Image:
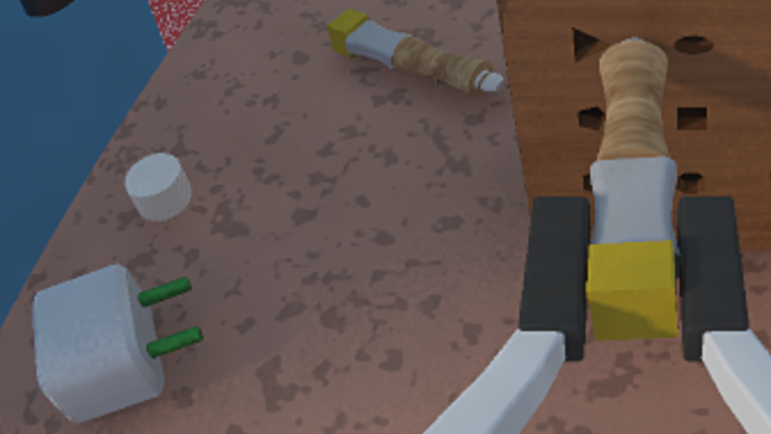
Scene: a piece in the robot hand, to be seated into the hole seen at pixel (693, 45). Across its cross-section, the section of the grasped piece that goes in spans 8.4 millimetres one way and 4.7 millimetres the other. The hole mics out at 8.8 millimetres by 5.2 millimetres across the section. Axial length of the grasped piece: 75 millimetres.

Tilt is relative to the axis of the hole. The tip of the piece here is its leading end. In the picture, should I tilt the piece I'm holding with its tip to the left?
No
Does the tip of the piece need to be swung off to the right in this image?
Yes.
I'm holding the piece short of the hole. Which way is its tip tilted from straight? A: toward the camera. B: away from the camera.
B
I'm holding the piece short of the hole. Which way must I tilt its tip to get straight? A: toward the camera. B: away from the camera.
A
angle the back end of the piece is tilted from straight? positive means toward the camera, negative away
+4°
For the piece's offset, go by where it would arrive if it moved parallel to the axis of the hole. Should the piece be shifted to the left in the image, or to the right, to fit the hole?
It should be shifted to the right.
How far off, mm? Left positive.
13.2 mm
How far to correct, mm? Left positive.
-13.2 mm
